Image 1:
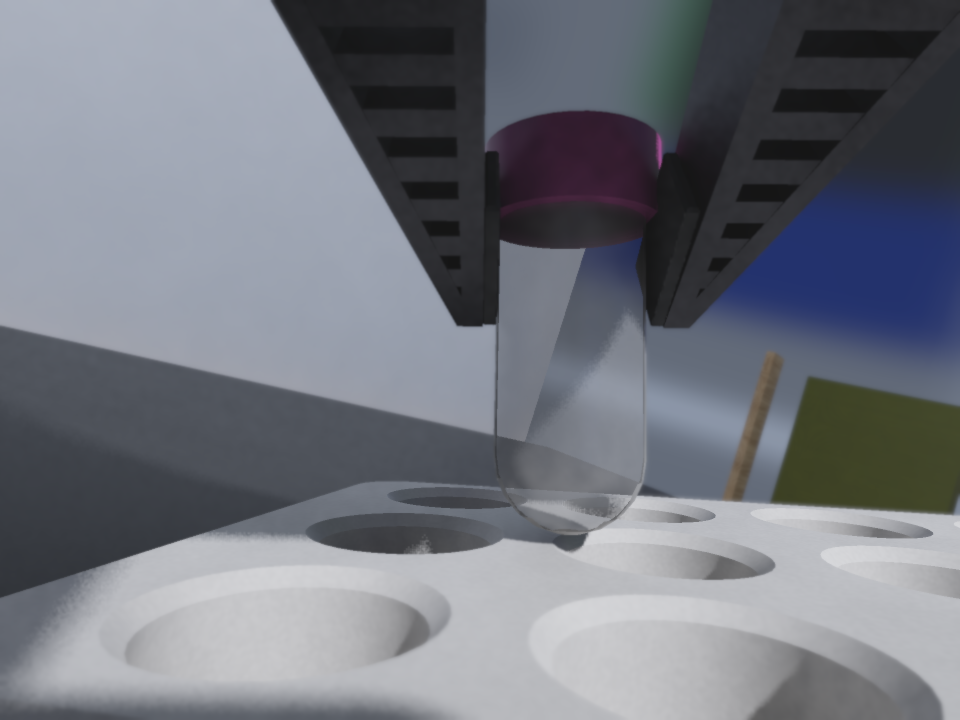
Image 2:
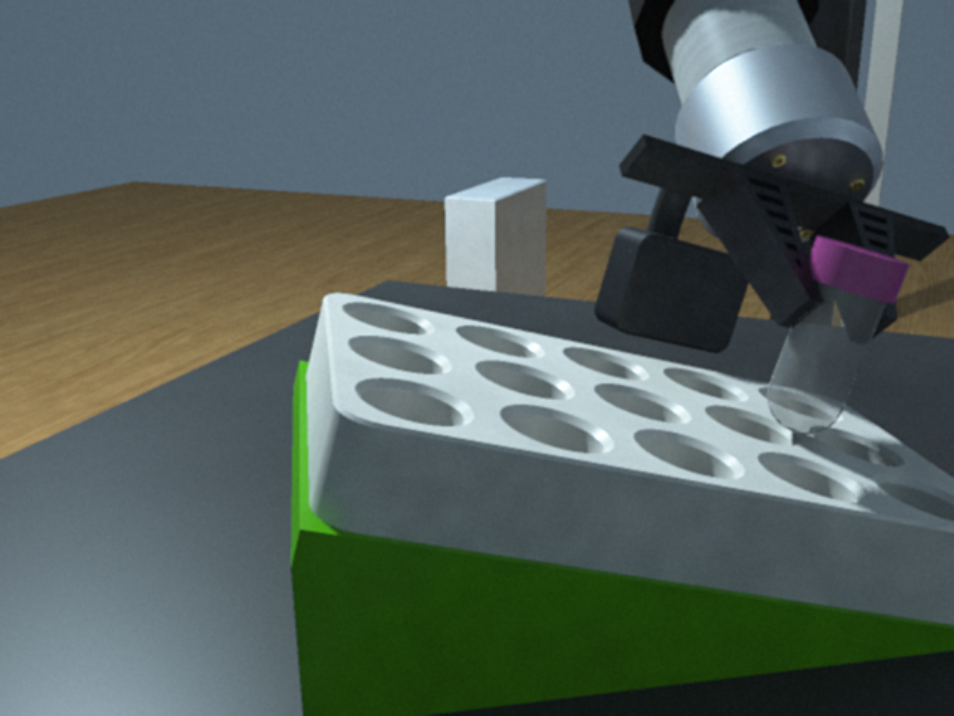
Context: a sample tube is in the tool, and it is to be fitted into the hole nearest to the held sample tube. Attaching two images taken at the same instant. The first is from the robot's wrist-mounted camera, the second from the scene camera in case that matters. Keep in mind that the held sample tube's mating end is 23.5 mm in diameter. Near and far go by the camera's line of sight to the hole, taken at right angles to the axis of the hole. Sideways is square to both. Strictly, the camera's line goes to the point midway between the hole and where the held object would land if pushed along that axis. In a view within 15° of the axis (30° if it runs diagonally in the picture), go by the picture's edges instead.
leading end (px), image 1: [567, 531]
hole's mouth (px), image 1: [658, 549]
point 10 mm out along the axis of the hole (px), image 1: [659, 481]
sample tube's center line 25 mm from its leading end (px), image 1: [569, 370]
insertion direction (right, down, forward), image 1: [-0.04, 1.00, -0.08]
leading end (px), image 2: [792, 430]
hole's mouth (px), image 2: [752, 424]
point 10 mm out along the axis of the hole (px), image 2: [762, 395]
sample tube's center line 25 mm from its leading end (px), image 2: [821, 357]
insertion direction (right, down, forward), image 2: [-0.25, 0.93, 0.26]
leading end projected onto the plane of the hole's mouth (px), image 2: [791, 433]
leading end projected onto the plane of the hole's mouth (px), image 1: [567, 540]
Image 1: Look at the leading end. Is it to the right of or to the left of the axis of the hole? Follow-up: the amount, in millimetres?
left, 13 mm
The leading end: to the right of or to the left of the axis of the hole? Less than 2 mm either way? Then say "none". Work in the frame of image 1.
left
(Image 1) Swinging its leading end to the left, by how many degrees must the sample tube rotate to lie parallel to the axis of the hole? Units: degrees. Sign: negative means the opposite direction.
1
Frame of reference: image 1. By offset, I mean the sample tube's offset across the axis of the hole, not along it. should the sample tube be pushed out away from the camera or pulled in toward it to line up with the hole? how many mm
pulled in toward the camera, 1 mm
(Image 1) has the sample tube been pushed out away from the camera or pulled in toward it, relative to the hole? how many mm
pushed out away from the camera, 1 mm
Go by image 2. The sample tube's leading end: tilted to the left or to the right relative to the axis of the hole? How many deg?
left, 1 deg
